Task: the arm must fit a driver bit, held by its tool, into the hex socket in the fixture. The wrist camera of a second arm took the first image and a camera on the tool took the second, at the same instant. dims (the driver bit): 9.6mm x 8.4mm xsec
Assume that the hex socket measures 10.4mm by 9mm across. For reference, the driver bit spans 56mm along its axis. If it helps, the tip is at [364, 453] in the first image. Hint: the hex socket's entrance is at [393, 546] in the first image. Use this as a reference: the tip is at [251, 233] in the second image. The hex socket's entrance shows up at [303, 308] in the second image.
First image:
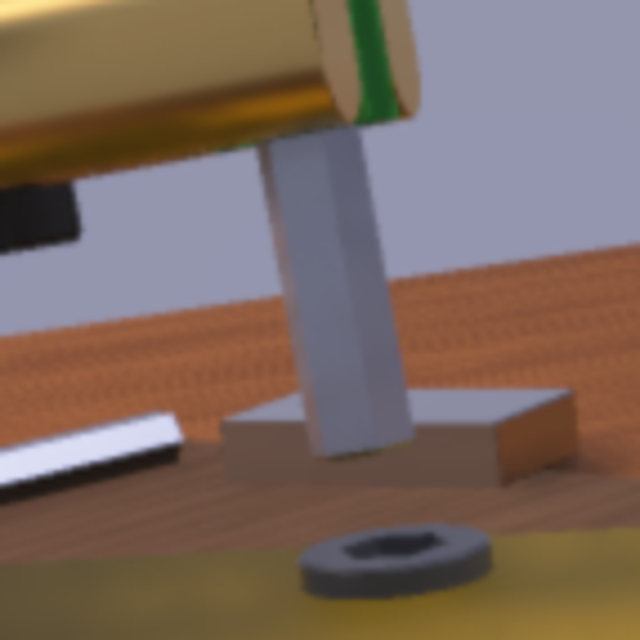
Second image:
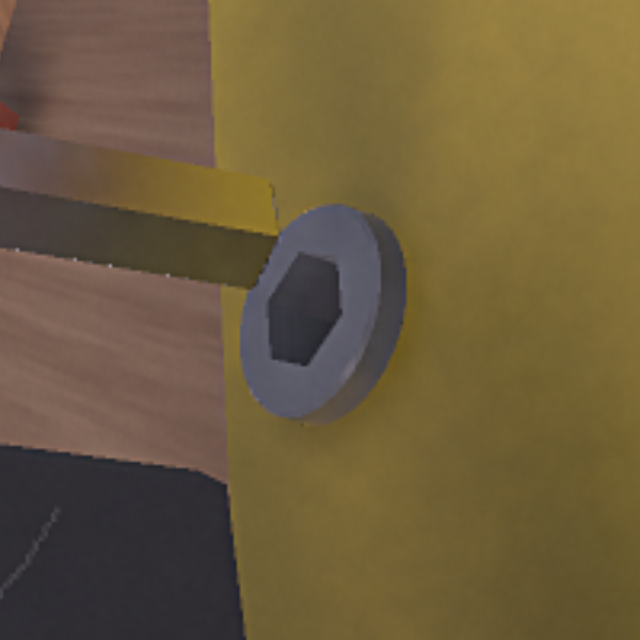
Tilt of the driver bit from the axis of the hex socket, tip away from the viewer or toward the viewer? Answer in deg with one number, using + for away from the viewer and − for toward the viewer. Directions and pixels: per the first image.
-6
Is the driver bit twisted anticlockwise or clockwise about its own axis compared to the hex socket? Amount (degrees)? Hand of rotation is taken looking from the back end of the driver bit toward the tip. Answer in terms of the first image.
0°
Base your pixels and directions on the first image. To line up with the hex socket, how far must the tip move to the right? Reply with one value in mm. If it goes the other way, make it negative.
1.7
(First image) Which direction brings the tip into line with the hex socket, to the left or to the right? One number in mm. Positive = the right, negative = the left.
1.7
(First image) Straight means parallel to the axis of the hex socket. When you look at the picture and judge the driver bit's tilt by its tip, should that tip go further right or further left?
The tip should go further left.
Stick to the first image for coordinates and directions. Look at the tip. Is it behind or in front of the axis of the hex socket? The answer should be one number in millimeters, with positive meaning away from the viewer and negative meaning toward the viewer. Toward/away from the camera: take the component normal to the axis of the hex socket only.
-6.9
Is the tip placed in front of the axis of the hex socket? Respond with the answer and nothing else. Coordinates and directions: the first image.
Yes
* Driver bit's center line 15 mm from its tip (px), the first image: [334, 286]
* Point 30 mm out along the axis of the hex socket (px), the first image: [357, 221]
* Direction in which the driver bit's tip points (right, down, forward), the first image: [0.17, 0.98, 0.09]
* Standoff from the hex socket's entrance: 10.2 mm
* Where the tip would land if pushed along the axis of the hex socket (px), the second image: [361, 270]
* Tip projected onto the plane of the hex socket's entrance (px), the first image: [377, 564]
